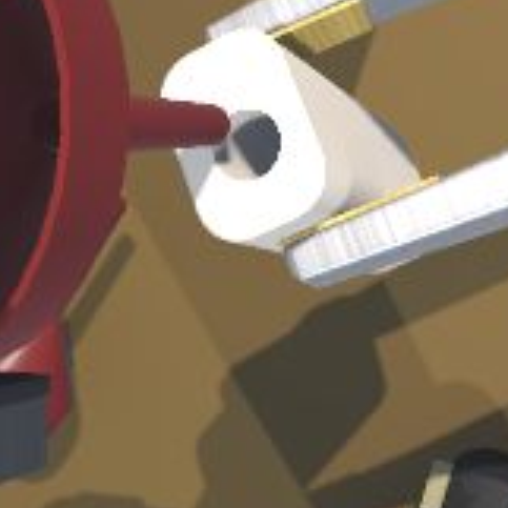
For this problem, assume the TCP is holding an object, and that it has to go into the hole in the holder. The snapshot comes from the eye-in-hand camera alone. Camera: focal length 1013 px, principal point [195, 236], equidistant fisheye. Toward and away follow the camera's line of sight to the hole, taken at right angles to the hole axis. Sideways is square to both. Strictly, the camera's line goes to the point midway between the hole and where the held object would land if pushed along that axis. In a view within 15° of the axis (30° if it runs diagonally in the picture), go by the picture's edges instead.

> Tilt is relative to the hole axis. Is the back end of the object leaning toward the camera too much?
Yes
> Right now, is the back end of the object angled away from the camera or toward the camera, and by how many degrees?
Toward the camera, 7 degrees
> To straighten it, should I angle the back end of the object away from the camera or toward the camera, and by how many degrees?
Away from the camera, 7 degrees
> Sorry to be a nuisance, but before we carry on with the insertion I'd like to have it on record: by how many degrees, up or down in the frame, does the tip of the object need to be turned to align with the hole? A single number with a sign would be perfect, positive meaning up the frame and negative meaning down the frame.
-8°
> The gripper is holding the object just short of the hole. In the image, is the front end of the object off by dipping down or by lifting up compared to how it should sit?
up
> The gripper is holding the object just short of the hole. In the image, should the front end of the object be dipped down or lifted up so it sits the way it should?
down
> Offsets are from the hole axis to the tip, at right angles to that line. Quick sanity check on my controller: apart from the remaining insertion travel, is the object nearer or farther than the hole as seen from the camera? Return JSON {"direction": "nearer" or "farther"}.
{"direction": "farther"}
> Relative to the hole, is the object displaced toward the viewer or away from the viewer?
Away from the viewer
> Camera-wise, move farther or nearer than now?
Nearer
